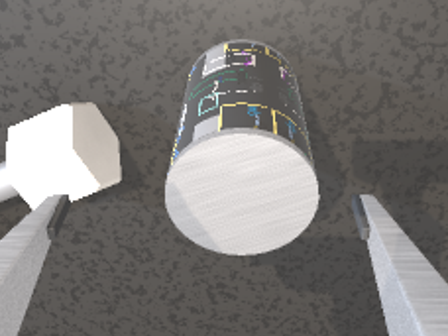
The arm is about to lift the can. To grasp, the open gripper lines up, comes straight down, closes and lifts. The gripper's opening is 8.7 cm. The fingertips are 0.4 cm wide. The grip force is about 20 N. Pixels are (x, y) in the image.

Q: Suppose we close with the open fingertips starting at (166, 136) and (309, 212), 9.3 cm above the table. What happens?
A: It's held firmly, and lifts cleanly.
